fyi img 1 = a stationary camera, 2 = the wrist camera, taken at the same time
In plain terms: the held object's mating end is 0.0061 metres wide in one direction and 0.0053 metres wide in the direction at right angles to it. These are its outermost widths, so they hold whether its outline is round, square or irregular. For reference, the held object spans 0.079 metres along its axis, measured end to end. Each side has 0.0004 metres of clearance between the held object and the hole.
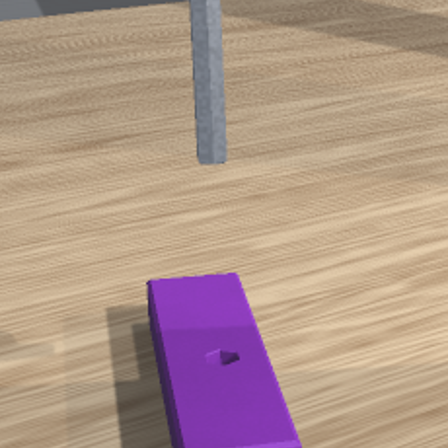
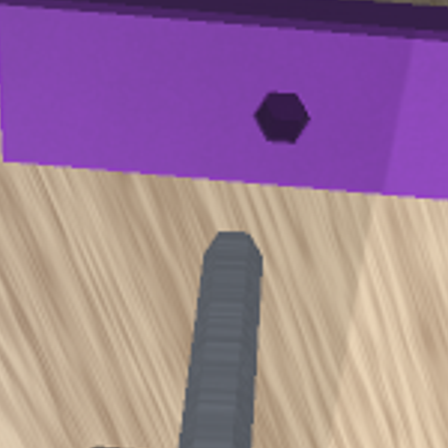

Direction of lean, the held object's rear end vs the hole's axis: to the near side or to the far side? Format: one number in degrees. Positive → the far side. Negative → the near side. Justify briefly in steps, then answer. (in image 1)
If it were straight, the held object would be seen about 72° from end-on
It's seen about 77° from end-on
Its rear end leans 77 - 72 = 5° to the far side, so its leading end points to the near side
Answer: +5
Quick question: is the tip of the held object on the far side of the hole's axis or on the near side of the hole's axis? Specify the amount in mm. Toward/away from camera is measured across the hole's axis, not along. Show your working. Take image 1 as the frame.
Image 1: leading end at [212, 162], hole at [222, 357]
Image 2: leading end at [233, 254], hole at [282, 117]
Let g be the gap along the axis, d the offset away from image 1's camera, and s the offset to the right in image 1
s ≈ -0.5 mm
In image 1 it looks 36.8 mm out along the axis: 0.89 g + 0.45 d = 36.8
In image 2 it looks -0.8 mm across the axis (right is positive): 0.99 d + 0.13 s = -0.8
Solving: g = 41.7 mm, d = -0.7 mm
Answer: near side, 0.7 mm
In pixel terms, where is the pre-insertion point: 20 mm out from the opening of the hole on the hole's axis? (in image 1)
[219, 265]
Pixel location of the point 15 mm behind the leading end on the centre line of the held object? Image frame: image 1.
[208, 83]
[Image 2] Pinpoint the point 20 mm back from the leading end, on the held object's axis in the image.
[224, 347]
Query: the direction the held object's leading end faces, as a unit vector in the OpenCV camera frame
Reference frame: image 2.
[0.00, -0.58, 0.81]
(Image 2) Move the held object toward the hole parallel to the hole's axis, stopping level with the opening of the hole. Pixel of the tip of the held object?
[277, 112]
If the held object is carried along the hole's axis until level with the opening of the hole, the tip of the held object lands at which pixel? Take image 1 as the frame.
[219, 358]
